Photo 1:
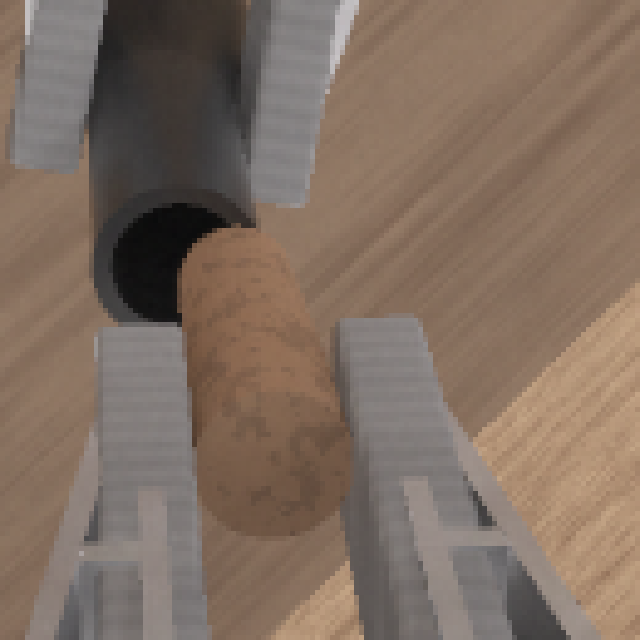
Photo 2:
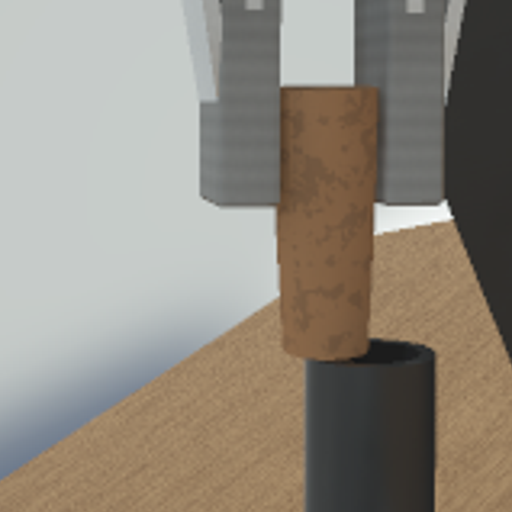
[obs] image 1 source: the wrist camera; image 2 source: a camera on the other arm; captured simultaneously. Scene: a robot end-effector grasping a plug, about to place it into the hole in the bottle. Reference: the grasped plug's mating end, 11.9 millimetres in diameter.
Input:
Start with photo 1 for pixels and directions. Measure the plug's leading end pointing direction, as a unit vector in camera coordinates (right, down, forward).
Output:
[-0.05, -0.23, 0.97]
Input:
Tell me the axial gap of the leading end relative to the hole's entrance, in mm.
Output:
0.3 mm
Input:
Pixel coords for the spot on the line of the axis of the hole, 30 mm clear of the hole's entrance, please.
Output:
[198, 450]
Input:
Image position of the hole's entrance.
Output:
[178, 265]
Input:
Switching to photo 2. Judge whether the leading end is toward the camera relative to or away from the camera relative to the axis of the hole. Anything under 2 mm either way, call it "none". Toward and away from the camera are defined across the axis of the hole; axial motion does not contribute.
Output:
none
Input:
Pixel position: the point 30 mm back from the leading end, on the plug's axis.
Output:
[324, 101]
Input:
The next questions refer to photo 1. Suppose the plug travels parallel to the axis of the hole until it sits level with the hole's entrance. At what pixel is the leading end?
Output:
[235, 277]
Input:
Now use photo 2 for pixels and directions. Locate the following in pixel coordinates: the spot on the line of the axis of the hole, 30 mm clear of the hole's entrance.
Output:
[371, 103]
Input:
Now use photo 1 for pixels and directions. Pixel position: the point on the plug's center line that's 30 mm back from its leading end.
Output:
[271, 453]
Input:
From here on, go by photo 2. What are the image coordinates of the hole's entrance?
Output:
[370, 352]
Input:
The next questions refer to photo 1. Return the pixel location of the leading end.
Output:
[235, 279]
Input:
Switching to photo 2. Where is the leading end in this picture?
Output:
[325, 348]
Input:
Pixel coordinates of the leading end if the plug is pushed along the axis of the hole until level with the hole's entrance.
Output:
[325, 351]
